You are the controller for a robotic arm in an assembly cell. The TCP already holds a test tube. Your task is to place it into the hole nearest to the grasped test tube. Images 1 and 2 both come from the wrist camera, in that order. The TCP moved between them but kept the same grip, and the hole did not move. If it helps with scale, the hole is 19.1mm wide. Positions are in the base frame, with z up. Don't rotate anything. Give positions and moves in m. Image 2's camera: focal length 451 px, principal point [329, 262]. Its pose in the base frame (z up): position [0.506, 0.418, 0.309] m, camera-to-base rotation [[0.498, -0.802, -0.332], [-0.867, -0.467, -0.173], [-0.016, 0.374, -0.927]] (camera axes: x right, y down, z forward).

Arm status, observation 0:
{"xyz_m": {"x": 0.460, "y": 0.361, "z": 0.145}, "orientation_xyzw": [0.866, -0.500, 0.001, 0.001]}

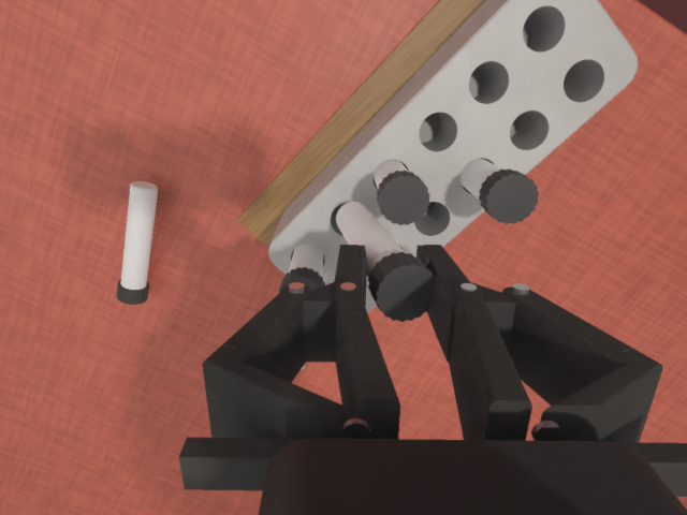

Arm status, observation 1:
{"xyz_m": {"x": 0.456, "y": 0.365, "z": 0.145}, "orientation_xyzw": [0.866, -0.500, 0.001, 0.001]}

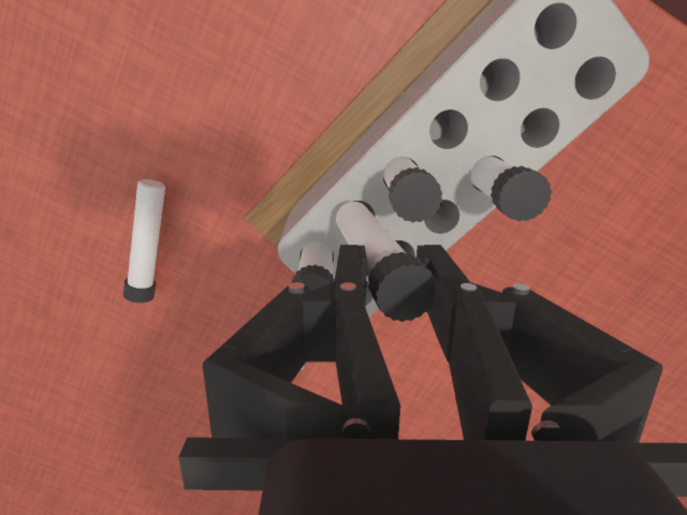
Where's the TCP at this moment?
{"x": 0.456, "y": 0.365, "z": 0.145}
